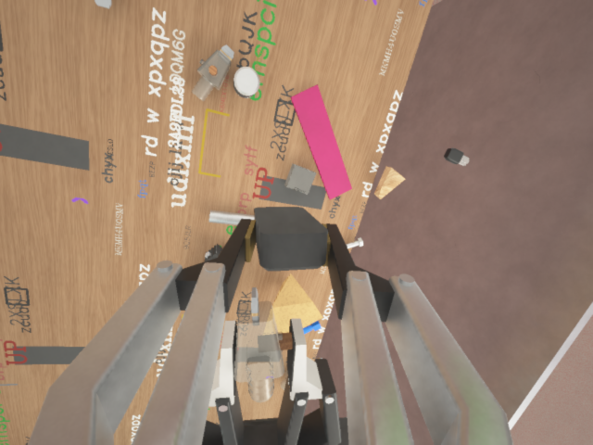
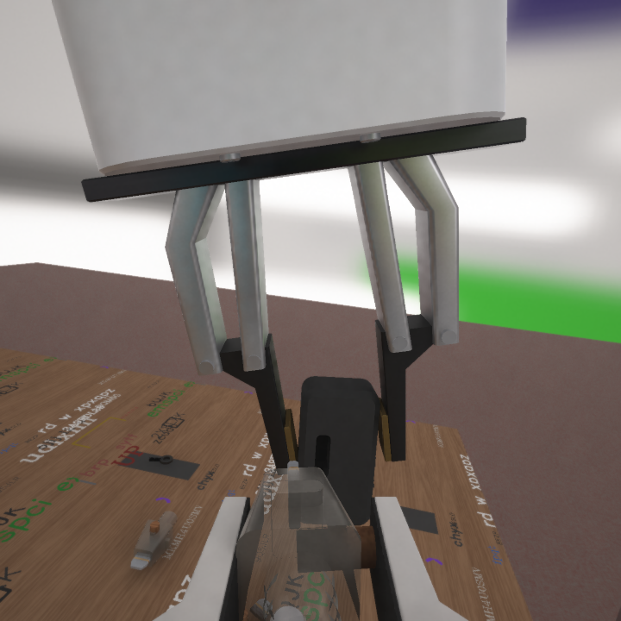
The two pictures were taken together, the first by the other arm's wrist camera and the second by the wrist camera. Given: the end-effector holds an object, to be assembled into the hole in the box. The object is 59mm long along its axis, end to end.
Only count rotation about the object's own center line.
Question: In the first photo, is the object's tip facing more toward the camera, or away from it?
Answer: Toward
